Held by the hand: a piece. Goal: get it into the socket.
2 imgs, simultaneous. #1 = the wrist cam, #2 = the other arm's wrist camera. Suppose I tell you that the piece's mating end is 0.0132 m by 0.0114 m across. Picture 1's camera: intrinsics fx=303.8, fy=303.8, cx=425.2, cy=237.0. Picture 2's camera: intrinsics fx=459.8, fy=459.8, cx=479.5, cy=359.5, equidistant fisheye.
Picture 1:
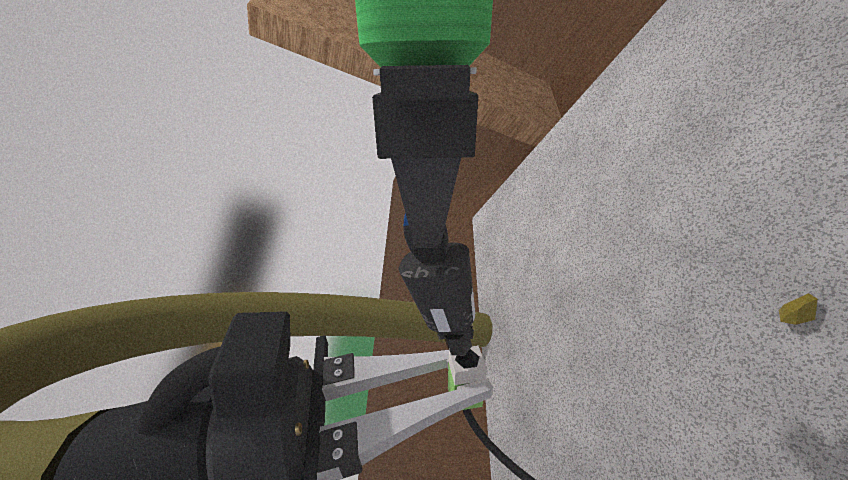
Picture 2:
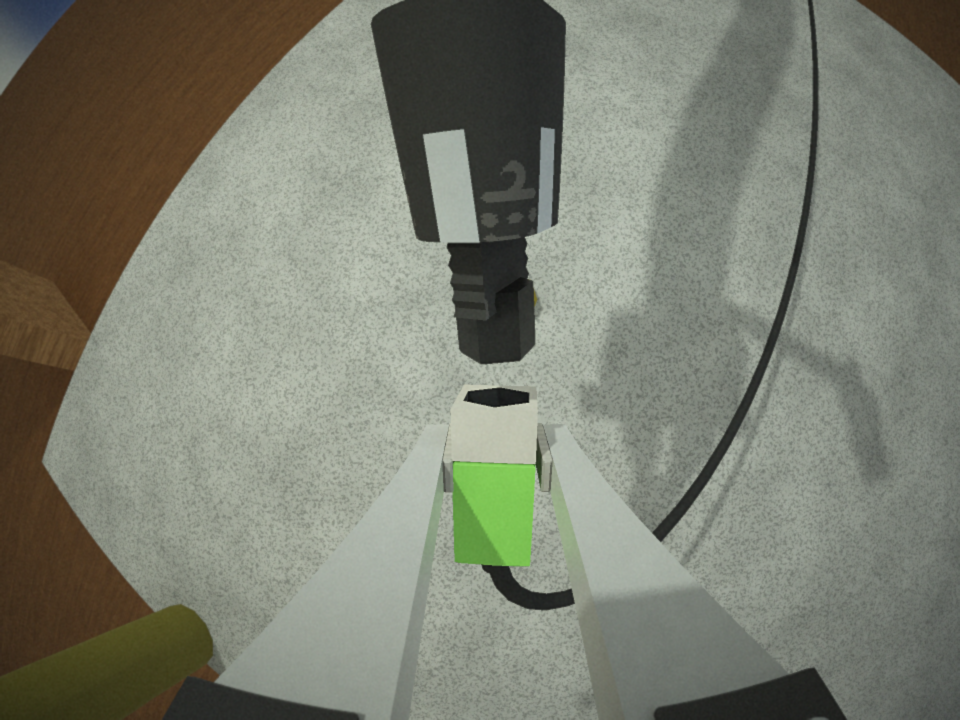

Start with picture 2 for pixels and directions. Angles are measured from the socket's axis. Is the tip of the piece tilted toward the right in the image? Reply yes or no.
yes
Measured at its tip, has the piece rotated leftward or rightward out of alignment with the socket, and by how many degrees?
Rightward, 3.9°
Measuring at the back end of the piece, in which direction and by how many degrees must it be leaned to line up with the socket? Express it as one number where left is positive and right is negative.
-3.9°
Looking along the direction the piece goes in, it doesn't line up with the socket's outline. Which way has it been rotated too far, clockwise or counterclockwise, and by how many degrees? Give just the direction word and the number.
clockwise 21.7
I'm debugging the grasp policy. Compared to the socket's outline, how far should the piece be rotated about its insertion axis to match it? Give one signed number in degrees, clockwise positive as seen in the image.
-21.7°
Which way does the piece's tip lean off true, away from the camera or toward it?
Away
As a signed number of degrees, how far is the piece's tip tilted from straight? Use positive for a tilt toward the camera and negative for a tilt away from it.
-13.6°
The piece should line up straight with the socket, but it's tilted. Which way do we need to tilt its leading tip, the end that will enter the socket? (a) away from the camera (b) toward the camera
b
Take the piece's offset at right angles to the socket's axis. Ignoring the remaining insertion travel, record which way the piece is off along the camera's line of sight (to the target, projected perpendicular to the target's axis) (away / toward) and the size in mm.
Toward, 4.7 mm
